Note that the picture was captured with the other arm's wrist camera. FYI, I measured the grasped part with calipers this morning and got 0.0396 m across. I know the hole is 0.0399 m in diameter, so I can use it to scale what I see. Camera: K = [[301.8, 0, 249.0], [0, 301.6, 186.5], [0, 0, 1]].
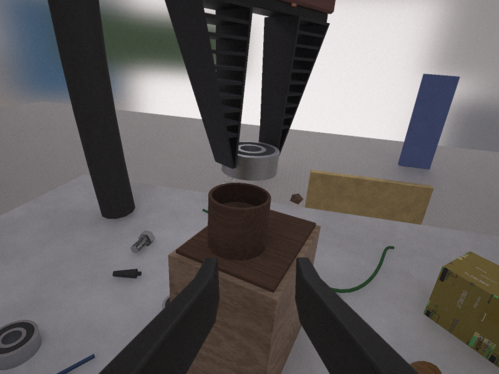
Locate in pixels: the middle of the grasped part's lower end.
(249, 170)
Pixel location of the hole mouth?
(239, 194)
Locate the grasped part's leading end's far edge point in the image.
(249, 161)
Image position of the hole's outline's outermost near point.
(238, 207)
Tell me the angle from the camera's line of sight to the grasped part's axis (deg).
70°
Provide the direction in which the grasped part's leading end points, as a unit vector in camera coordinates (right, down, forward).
[-0.07, 0.92, 0.40]
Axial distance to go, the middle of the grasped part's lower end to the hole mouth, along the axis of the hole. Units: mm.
17.6 mm
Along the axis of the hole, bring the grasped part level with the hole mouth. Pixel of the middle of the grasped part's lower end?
(247, 192)
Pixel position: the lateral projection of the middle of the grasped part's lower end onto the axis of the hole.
(241, 171)
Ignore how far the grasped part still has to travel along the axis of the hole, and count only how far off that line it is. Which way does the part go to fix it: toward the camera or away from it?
Toward the camera, 4.4 mm.
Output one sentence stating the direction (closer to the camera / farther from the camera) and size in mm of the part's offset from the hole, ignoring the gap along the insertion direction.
The part is 4.4 mm farther from the camera.
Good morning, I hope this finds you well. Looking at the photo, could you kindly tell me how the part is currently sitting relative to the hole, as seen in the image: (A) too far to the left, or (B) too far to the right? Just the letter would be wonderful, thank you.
B
